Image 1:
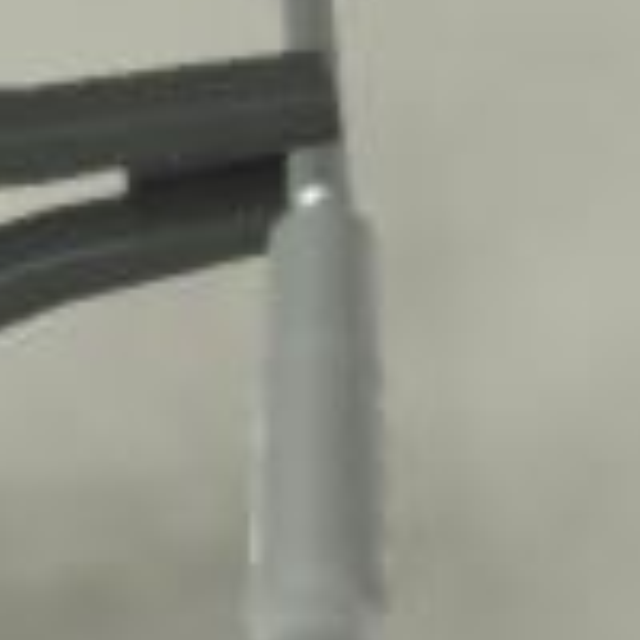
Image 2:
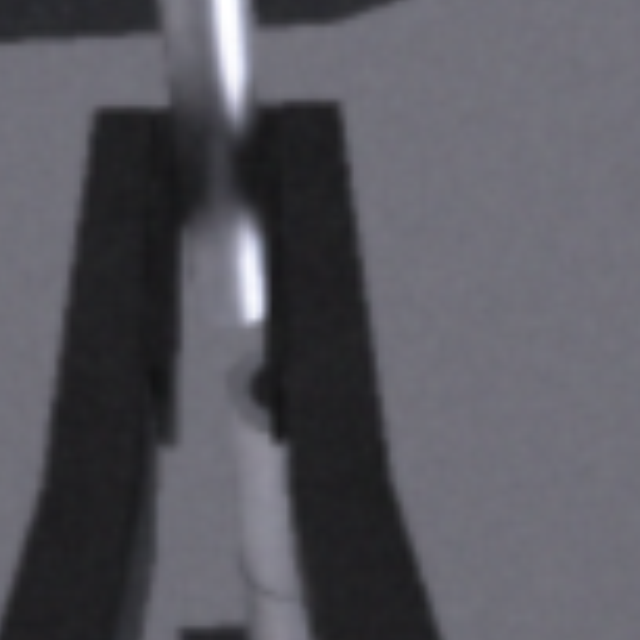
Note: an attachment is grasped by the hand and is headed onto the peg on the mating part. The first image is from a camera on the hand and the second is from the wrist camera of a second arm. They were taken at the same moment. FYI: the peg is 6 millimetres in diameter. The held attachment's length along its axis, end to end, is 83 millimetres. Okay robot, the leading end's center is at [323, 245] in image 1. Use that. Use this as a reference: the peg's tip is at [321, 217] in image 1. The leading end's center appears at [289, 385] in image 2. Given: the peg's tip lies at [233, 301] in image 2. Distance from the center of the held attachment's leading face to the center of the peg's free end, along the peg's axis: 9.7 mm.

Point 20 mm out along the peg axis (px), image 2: [250, 473]
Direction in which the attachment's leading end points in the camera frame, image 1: [-0.02, -0.74, 0.67]
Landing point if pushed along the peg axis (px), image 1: [319, 186]
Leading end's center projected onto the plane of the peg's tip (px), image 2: [282, 298]
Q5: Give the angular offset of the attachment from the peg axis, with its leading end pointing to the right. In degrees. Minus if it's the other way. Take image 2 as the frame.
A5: 0.0
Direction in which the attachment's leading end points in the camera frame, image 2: [-0.03, -0.80, -0.59]
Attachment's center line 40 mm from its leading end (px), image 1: [318, 552]
